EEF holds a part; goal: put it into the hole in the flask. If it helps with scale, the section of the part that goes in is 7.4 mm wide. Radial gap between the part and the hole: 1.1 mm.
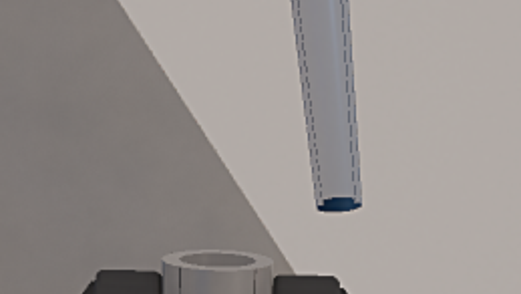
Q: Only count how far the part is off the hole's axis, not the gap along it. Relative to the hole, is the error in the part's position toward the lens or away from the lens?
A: Away from the lens

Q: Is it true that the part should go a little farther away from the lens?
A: No

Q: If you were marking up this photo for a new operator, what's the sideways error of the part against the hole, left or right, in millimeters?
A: Right, 15.4 mm

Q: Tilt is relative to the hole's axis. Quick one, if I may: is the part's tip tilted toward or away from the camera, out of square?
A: Away

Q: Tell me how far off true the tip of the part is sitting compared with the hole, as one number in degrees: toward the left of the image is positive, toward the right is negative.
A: -7°

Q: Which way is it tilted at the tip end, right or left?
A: right

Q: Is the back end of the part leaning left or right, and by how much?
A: Left, 7°
